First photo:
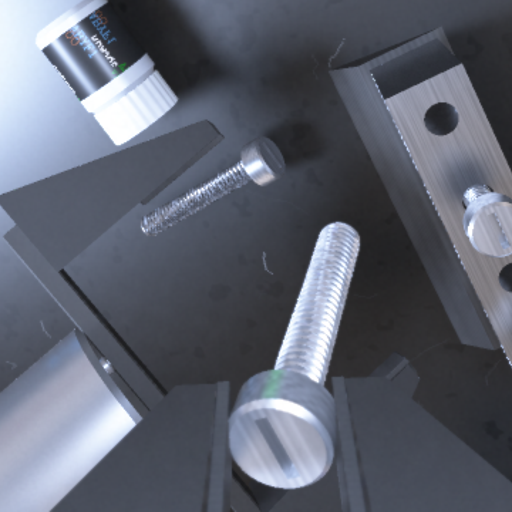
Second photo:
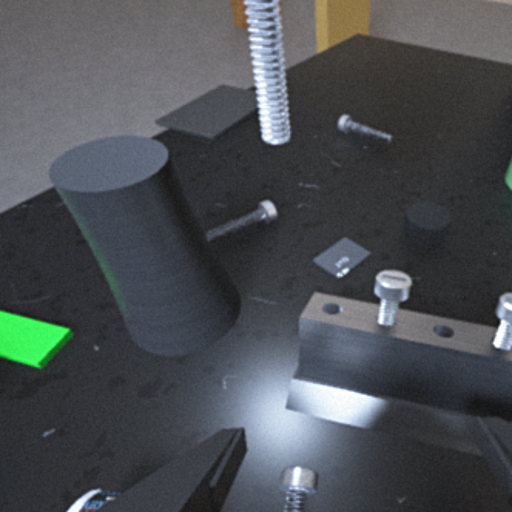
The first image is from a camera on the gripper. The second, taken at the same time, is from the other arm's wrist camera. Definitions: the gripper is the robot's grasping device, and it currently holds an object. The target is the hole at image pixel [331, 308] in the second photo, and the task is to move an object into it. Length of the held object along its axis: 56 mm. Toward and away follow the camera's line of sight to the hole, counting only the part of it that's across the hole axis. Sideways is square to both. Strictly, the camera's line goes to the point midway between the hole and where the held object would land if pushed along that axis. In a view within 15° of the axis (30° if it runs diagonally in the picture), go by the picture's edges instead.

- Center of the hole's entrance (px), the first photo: (441, 119)
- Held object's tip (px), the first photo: (340, 239)
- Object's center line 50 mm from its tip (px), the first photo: (286, 418)
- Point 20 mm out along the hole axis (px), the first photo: (456, 141)
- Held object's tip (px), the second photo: (276, 139)
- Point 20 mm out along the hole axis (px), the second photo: (334, 270)
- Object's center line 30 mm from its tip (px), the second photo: (262, 5)
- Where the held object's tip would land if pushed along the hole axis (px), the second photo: (280, 343)
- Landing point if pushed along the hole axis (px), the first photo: (316, 127)
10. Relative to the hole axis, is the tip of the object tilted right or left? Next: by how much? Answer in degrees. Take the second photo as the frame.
Right, 4 degrees
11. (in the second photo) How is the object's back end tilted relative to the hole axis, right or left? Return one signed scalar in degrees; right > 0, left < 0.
-4
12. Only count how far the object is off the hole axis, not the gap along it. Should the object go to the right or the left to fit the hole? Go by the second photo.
It should go to the right.
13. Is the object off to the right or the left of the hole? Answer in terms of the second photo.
It's off to the left.
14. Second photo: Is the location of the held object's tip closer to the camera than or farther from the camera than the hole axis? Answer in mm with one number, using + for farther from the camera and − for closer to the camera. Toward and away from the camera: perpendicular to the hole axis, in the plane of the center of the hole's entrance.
-26.1
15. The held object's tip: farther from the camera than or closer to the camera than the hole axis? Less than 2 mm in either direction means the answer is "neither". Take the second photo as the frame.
Closer
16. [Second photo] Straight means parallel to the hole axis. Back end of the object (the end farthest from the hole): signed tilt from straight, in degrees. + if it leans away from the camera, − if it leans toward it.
-15°
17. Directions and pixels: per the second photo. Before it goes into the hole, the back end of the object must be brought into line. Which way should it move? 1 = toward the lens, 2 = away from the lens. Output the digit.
2
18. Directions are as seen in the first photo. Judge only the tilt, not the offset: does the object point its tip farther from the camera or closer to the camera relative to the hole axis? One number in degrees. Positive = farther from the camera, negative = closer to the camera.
-1
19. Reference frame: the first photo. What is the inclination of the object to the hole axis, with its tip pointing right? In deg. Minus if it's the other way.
15
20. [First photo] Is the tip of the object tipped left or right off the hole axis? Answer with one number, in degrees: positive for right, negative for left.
15
